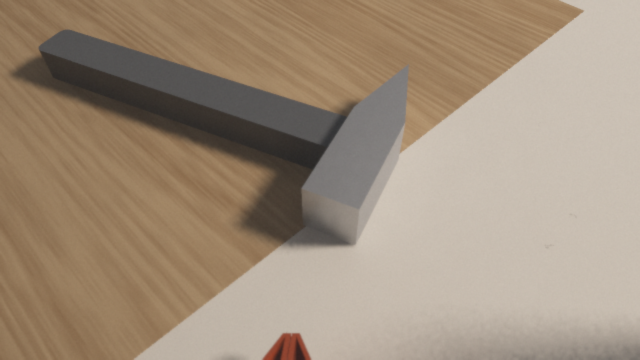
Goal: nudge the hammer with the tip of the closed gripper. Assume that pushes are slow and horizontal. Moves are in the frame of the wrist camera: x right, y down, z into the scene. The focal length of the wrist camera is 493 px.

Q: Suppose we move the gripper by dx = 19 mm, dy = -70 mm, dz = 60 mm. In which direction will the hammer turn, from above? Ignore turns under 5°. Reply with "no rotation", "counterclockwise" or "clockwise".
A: no rotation
